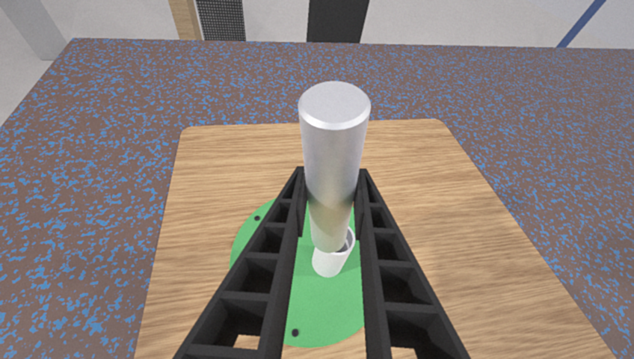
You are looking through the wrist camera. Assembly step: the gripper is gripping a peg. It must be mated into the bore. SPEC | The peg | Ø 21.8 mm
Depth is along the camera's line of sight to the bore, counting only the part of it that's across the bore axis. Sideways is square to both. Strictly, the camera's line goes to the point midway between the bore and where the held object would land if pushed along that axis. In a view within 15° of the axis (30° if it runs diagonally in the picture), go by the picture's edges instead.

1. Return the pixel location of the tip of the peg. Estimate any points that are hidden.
x=328, y=236
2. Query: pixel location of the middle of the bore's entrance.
x=336, y=237
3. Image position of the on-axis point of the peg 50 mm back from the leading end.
x=330, y=196
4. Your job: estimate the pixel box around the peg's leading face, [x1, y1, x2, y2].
[313, 222, 343, 251]
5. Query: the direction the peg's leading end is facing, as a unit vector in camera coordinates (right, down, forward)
[0.03, 0.57, 0.82]
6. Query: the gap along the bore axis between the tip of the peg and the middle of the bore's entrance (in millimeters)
11.0 mm
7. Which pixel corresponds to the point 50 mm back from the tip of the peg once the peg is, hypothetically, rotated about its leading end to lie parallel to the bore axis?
x=344, y=191
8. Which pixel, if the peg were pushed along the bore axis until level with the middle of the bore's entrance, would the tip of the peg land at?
x=326, y=244
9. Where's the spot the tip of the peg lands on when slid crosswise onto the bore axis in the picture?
x=339, y=229
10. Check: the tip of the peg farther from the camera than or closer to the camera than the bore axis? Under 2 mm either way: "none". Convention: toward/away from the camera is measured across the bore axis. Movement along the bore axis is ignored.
closer
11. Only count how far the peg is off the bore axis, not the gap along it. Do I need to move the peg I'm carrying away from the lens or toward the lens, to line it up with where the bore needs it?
I need to move it away from the lens.
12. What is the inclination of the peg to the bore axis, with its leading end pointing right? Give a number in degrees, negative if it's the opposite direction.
6
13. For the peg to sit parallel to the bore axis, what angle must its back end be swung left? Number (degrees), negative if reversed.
-6
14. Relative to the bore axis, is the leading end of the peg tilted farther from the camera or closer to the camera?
farther
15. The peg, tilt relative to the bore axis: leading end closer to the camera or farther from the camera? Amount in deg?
farther, 6 deg
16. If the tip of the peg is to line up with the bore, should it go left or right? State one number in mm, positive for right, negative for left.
5.1
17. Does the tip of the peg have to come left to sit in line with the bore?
no
